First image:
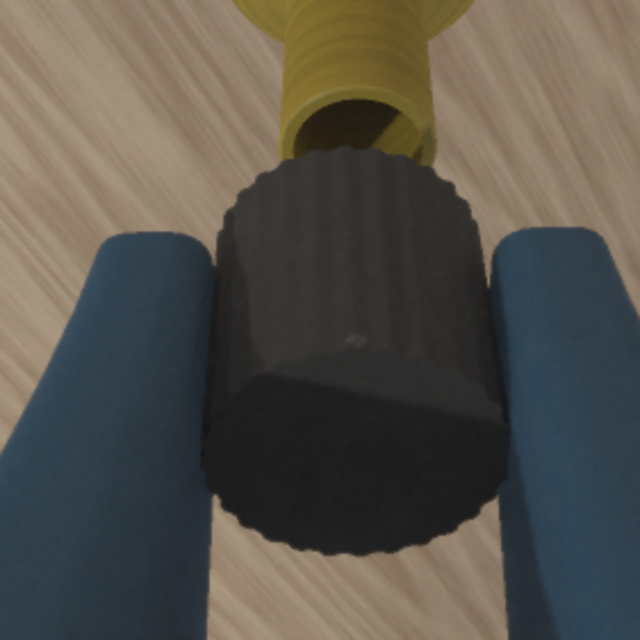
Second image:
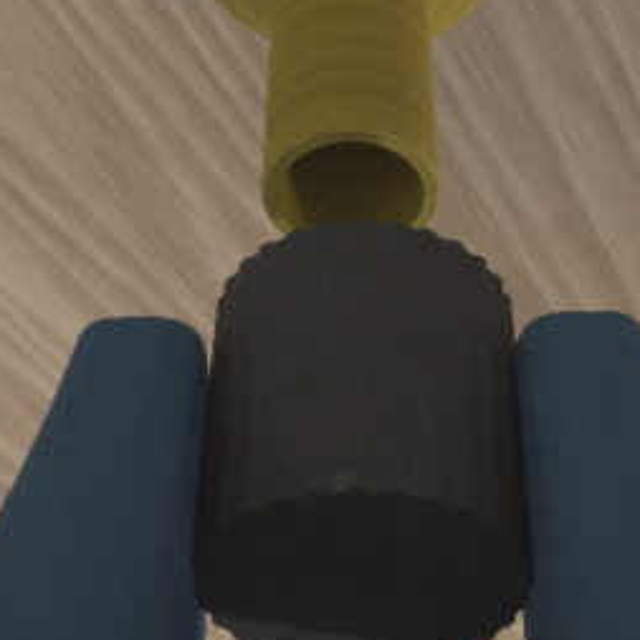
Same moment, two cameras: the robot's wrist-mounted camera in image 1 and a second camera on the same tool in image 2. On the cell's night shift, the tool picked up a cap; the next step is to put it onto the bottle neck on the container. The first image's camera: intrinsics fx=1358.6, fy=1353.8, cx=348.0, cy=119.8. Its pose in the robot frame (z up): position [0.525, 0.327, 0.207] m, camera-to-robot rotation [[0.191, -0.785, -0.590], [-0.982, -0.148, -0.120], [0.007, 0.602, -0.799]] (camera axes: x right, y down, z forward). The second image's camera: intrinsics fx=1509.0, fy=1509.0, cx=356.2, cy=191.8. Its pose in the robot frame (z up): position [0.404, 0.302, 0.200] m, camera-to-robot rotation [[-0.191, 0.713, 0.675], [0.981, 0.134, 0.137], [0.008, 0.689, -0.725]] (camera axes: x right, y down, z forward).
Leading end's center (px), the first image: (348, 252)
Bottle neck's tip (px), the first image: (358, 151)
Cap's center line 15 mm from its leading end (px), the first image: (356, 430)
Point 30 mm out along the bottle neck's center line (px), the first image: (365, 502)
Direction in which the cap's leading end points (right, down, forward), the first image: [-0.03, -0.58, 0.81]
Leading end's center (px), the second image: (364, 322)
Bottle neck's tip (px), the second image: (350, 196)
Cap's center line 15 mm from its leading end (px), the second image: (362, 551)
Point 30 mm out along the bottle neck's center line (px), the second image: (354, 629)
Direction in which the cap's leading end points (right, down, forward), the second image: [0.01, -0.71, 0.71]
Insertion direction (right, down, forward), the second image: [-0.01, -0.69, 0.73]
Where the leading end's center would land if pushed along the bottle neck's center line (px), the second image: (362, 196)
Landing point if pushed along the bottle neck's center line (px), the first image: (347, 151)
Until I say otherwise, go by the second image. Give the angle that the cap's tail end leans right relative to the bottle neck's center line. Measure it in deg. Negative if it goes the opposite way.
-1
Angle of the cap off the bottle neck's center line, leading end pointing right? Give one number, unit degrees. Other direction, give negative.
1
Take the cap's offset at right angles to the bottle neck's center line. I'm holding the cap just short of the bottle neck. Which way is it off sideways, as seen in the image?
Right.
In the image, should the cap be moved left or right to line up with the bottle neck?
Left
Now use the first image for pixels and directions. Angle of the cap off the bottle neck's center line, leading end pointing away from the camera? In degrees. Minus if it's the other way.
1
